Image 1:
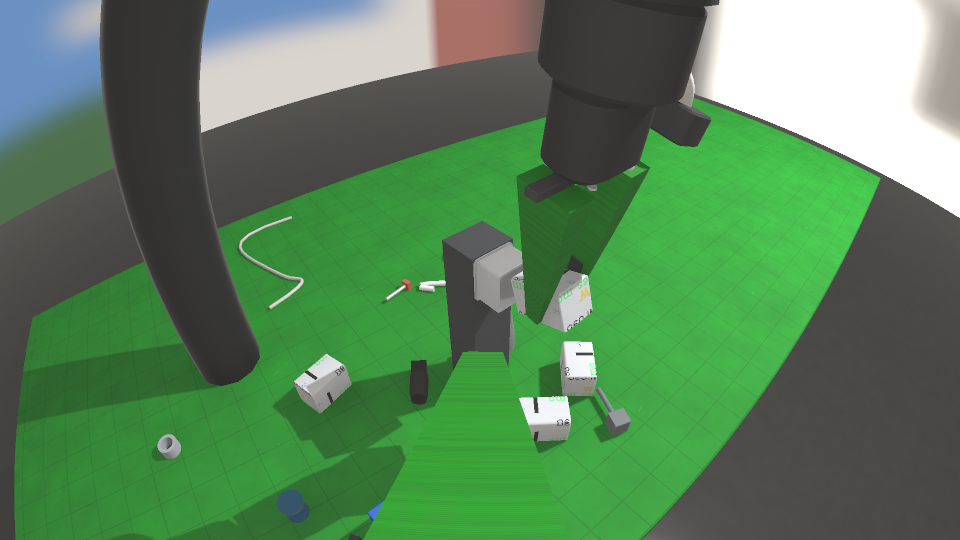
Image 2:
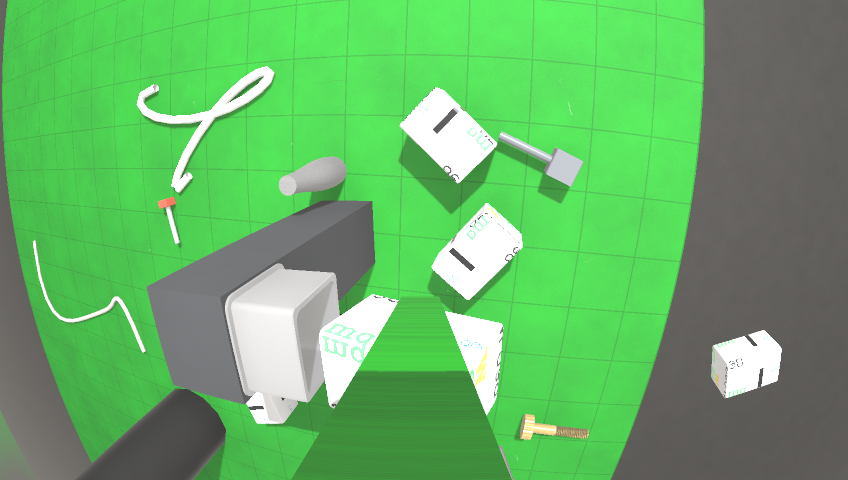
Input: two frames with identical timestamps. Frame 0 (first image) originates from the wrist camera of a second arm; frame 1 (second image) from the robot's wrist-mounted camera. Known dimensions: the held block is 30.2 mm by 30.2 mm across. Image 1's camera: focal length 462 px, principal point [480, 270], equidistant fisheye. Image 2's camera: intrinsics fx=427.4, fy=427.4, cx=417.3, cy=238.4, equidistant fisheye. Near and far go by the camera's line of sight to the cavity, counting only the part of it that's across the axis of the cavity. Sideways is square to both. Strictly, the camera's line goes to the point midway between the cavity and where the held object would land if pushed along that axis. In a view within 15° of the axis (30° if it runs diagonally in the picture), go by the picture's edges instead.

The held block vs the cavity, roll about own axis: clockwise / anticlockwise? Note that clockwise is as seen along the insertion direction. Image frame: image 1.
anticlockwise

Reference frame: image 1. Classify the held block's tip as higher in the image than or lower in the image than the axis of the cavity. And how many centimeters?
higher, 0.47 cm

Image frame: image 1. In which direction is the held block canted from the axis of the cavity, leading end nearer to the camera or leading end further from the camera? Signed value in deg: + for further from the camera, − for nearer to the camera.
13.5

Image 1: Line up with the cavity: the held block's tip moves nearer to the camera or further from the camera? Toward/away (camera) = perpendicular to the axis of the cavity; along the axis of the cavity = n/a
further

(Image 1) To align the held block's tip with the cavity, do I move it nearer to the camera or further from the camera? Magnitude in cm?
further, 0.52 cm
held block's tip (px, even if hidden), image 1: [529, 287]
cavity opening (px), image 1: [515, 285]
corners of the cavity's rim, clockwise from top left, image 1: [500, 278], [530, 260], [528, 292], [499, 310]
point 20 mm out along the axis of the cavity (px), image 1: [534, 298]
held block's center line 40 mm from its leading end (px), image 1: [570, 301]
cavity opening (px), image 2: [321, 335]
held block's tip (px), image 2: [351, 349]
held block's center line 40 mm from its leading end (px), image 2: [464, 384]
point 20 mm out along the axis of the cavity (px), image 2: [375, 341]
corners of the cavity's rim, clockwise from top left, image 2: [295, 314], [334, 278], [341, 351], [309, 396]
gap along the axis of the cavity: 1.40 cm
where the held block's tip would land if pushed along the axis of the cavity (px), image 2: [313, 345]
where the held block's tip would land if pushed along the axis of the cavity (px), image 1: [515, 278]

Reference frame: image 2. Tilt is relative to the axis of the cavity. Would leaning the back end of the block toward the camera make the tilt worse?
Yes

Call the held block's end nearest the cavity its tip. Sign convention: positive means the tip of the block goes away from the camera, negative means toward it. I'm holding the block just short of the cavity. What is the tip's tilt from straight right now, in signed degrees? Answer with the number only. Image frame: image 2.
13.4

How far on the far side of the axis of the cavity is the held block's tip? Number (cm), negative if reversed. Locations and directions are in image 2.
-0.60

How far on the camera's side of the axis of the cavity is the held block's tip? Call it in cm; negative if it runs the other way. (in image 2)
0.60
